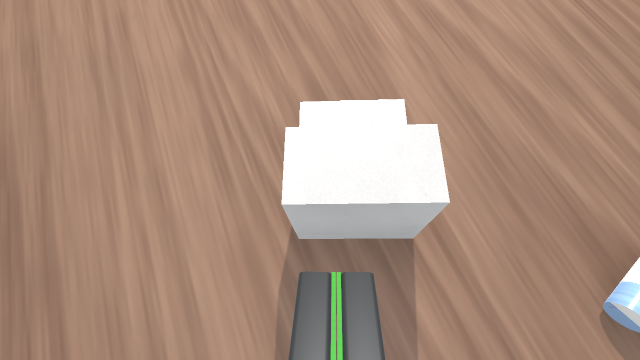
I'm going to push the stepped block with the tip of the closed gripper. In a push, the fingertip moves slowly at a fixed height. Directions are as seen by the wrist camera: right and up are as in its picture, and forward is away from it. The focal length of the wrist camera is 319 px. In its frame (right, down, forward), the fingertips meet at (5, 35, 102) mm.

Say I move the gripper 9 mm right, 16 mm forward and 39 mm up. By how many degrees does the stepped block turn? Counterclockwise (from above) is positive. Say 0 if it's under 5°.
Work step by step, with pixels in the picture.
The push goes from (336, 289) to (357, 169).
In the picture, it goes mostly up.
The center of mass is at (356, 175). Projected to the push's height, it's at (360, 147).
The push's line passes through the center of mass.
Pushing up, through the center of mass, slides it with almost no turn.
Answer: 0

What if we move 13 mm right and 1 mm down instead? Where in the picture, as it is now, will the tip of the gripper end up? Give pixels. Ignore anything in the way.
(376, 290)

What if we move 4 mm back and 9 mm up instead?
(336, 263)

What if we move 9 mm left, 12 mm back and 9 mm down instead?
(307, 336)

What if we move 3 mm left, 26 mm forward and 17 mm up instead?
(326, 225)

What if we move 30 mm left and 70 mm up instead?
(243, 72)

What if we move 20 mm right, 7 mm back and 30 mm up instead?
(404, 195)

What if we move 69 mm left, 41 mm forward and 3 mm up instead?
(178, 250)
